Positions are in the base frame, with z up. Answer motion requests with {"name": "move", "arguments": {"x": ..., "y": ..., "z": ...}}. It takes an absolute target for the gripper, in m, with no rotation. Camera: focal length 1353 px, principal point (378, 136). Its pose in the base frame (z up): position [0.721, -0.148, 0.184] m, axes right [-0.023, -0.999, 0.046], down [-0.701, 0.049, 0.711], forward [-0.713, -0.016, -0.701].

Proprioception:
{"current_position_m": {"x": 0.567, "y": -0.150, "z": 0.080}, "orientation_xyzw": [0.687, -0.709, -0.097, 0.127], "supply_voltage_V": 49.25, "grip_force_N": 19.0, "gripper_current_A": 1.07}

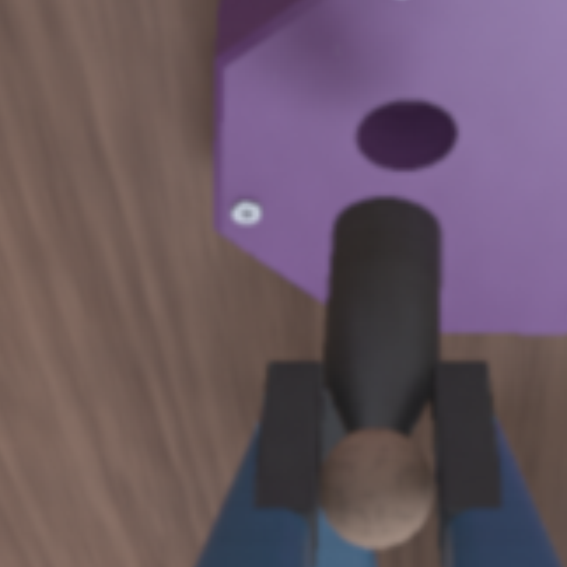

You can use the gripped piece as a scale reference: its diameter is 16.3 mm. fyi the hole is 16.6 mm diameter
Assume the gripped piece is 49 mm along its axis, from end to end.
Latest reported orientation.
[0.687, -0.709, -0.097, 0.127]
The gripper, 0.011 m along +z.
{"name": "move", "arguments": {"x": 0.567, "y": -0.150, "z": 0.091}}
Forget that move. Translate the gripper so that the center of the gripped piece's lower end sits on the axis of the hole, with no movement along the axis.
{"name": "move", "arguments": {"x": 0.564, "y": -0.154, "z": 0.080}}
